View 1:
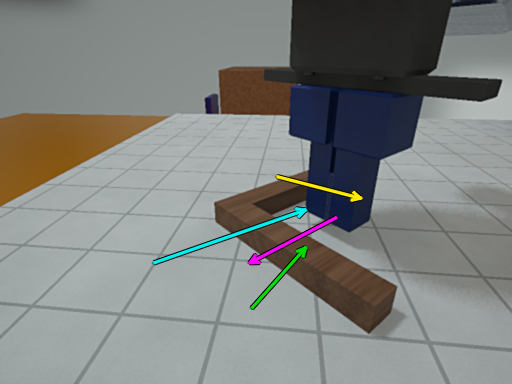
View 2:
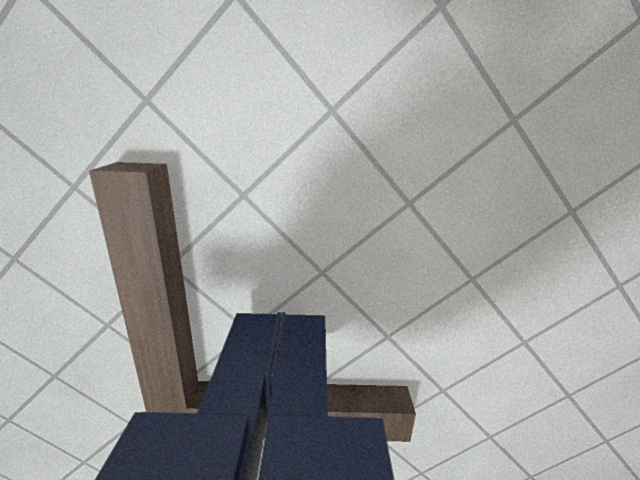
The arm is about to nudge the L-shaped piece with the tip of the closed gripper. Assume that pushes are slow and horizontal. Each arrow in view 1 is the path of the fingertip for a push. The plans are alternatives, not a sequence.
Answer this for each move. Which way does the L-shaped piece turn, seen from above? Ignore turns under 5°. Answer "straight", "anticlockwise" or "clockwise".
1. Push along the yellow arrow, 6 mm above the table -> clockwise
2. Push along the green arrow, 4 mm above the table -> anticlockwise
